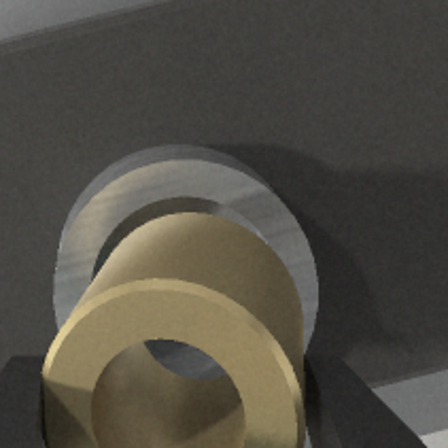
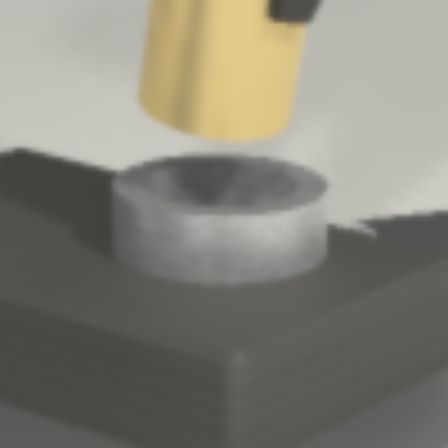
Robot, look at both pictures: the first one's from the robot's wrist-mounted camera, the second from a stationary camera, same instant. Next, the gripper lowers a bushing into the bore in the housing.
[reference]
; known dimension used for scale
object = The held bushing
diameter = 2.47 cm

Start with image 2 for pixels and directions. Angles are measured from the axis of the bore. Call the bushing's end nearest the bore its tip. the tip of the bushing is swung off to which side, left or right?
left

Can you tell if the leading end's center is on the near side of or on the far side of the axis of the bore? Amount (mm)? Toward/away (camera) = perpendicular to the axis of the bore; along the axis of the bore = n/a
Near side, 0.8 mm

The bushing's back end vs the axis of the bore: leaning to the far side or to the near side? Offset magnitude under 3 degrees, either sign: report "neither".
Near side

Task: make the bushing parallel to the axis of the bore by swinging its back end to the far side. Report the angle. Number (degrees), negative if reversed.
9

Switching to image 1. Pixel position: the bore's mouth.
(185, 292)

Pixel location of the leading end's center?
(196, 318)

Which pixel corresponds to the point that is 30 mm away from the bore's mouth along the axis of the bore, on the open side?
(212, 394)

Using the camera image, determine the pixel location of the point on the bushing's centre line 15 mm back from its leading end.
(181, 370)

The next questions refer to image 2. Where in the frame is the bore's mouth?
(221, 183)

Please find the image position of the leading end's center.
(214, 106)

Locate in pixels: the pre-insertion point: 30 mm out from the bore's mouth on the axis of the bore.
(223, 2)

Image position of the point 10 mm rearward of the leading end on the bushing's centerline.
(223, 49)

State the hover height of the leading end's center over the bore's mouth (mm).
13.1 mm

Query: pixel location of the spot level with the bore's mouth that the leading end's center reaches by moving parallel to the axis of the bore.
(213, 184)

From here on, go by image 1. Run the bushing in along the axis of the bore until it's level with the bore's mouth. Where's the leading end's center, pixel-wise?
(186, 281)
